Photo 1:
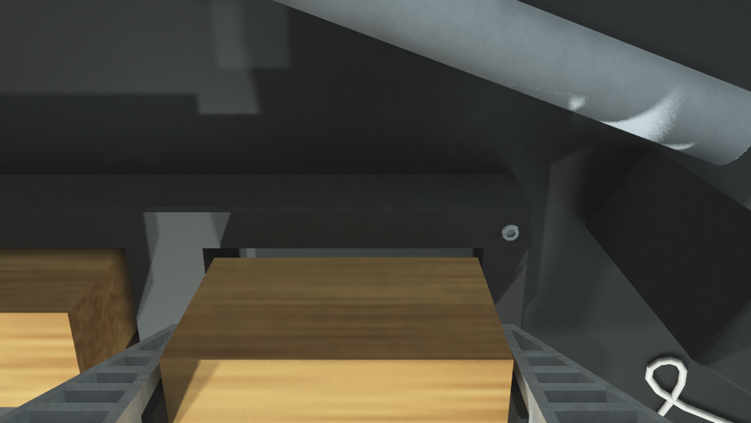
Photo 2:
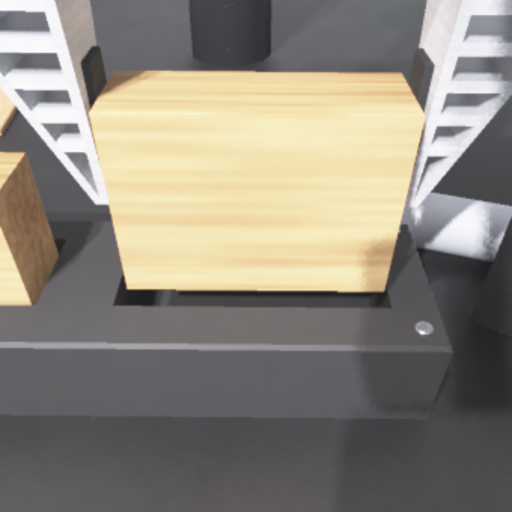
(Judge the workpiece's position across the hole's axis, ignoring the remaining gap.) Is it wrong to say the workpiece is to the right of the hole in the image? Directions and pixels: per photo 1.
No
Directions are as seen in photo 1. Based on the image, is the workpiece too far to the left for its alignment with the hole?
No
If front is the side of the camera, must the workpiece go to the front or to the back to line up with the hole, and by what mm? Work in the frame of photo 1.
To the back, 1 mm.
